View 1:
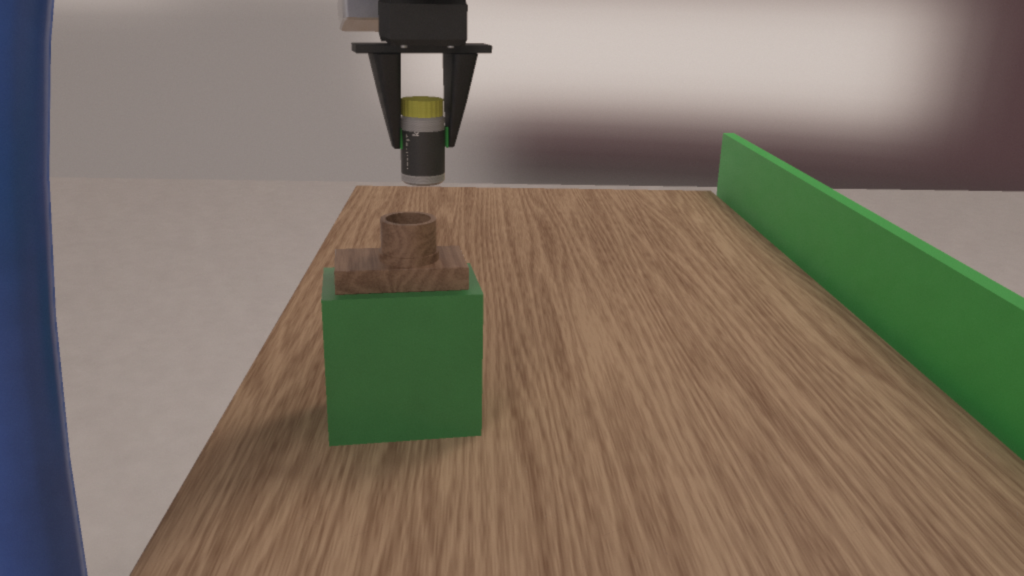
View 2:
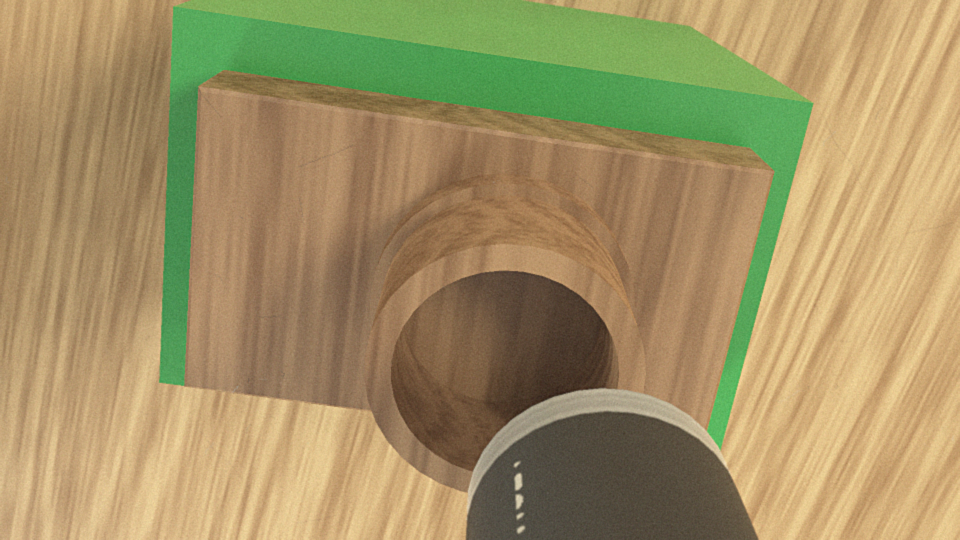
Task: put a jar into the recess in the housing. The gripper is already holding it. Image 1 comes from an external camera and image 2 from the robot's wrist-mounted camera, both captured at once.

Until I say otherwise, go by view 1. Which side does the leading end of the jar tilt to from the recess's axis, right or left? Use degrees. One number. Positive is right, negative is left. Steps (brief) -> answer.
Leading end at [423, 181]
50 mm back along its center line: [422, 116]
If it were straight, that would be at [422, 116]
The difference has a component of 0.0 px right
At about 1.33 px/mm, that's 0.0 / 1.33 = 0.0 mm
Its back end leans asin(0.0 / 50) = 0° that way
Final answer: 0

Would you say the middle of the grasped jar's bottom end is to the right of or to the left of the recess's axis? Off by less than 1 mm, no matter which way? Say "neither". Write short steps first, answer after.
Leading end at [423, 181], recess at [408, 218]
Gap along the axis ≈ 29.1 mm
Pushed straight in, it lands at [423, 218]
Its miss has a component of 15.1 px right
Scale that way ≈ 1.28 px/mm
Offset = 15.1 / 1.28 = 11.8 mm
Final answer: Right
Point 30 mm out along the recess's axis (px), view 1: [407, 180]
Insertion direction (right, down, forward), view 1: [-0.02, 0.94, 0.34]
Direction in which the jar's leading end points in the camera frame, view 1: [-0.02, 0.94, 0.34]
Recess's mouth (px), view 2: [504, 377]
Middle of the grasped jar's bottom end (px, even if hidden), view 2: [597, 497]
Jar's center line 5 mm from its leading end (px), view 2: [601, 520]
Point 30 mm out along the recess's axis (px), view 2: [508, 483]
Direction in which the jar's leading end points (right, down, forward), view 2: [0.01, -0.35, 0.94]
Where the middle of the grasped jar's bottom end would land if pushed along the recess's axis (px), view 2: [578, 392]
